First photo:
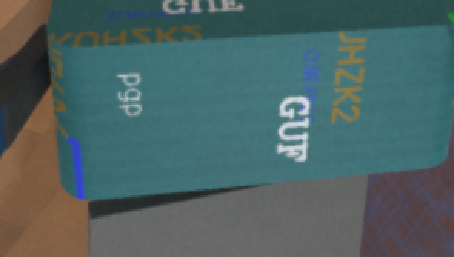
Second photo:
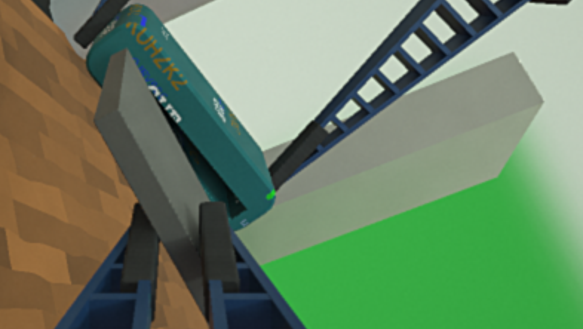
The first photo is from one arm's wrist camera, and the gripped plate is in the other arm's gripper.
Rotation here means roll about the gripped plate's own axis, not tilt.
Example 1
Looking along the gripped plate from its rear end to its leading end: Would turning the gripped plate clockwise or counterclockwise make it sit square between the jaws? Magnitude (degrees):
27 degrees clockwise
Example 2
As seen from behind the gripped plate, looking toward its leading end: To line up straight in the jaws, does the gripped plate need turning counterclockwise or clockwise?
Clockwise
